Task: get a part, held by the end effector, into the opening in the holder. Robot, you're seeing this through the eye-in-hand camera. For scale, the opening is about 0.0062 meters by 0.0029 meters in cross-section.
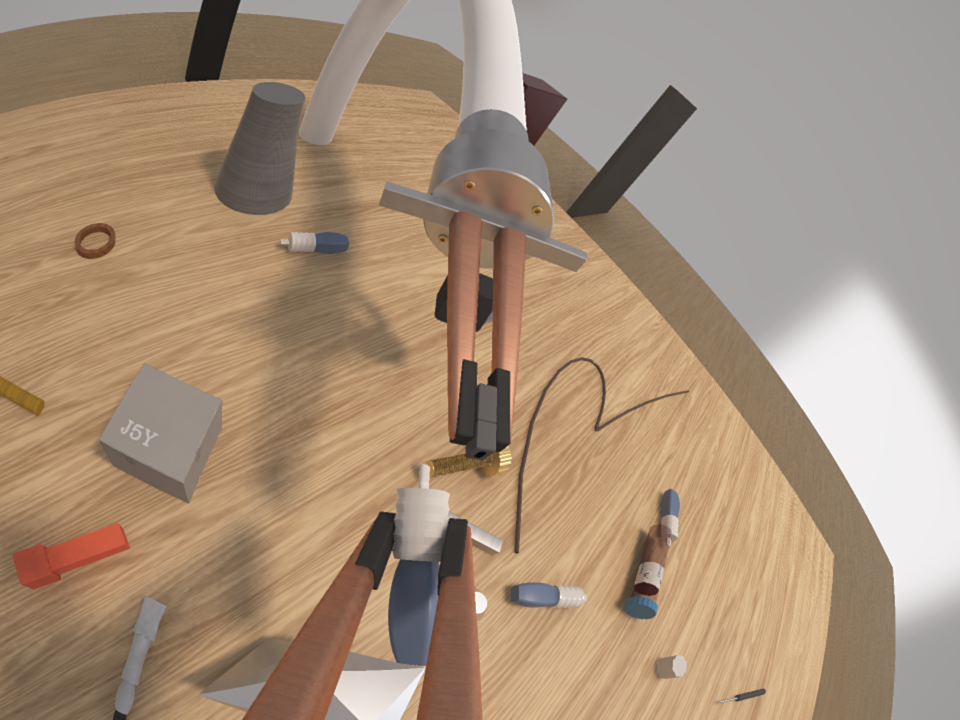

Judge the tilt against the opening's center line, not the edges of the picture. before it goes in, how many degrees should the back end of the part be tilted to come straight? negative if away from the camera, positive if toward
+8°

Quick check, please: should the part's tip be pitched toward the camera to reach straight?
No

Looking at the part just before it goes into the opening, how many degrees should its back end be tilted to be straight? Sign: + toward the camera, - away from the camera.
+8°

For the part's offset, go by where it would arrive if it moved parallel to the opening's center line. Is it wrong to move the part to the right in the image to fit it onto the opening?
No
